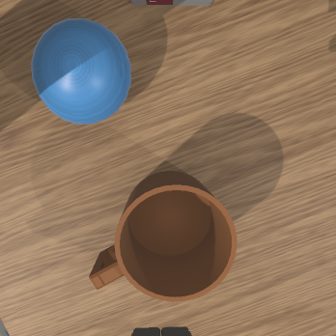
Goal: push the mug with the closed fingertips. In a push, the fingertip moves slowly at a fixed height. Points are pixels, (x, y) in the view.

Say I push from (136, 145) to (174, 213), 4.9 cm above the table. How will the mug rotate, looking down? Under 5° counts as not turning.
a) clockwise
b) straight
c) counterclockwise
a
